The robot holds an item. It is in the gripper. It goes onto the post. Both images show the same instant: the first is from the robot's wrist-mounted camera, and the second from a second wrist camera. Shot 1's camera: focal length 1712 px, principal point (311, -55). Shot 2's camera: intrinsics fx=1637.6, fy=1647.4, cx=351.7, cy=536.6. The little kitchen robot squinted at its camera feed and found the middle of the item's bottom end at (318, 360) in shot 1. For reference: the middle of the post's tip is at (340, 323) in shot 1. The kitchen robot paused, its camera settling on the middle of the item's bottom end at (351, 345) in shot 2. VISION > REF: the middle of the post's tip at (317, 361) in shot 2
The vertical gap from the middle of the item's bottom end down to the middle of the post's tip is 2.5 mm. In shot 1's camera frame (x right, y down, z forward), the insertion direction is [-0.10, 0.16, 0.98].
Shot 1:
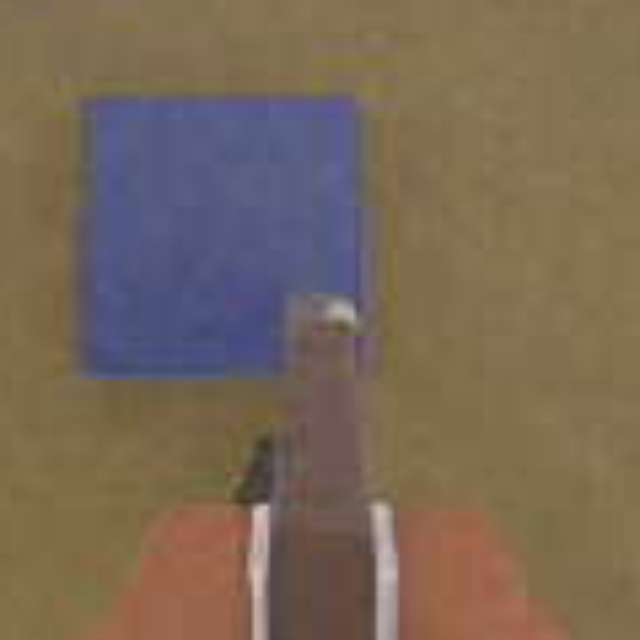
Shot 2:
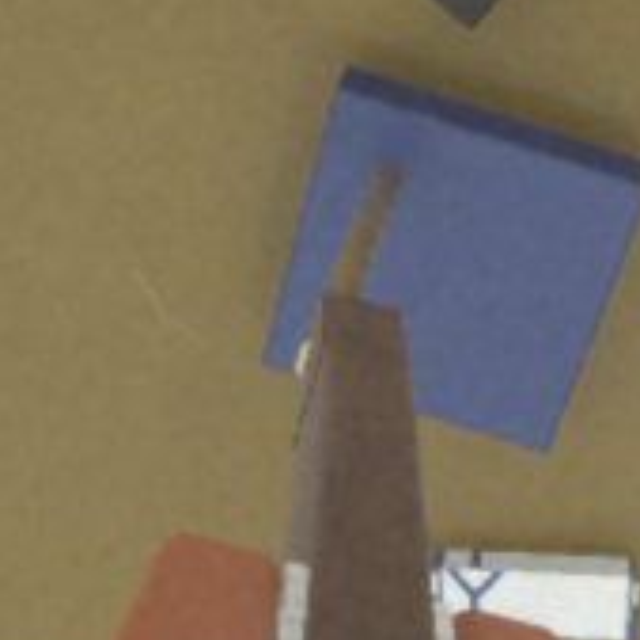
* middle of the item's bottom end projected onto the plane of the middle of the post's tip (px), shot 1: (316, 359)

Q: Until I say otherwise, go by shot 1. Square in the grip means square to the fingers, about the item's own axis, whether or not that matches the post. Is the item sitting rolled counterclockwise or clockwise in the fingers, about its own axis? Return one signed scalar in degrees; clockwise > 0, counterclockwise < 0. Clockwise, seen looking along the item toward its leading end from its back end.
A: 0
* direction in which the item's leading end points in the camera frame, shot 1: [0.00, 0.00, 1.00]
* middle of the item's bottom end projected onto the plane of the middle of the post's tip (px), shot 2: (355, 335)

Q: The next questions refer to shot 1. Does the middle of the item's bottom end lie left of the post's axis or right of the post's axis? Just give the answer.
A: left
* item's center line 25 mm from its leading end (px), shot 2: (350, 427)
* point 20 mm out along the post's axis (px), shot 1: (360, 332)
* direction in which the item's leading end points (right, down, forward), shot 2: [0.00, -0.40, 0.92]
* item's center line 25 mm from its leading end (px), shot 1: (319, 416)

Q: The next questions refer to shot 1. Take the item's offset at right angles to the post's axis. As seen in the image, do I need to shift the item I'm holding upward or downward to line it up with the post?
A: upward

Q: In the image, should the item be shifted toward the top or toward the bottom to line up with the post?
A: Toward the top

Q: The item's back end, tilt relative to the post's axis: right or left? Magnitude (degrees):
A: 6 degrees left

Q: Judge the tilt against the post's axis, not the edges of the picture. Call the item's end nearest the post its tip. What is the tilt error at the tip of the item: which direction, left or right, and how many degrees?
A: Right, 6°
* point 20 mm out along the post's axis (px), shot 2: (283, 448)

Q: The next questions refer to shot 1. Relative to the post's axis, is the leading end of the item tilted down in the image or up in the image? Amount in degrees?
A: 9 degrees up

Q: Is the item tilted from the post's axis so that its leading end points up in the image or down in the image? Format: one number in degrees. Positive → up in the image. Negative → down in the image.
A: 9
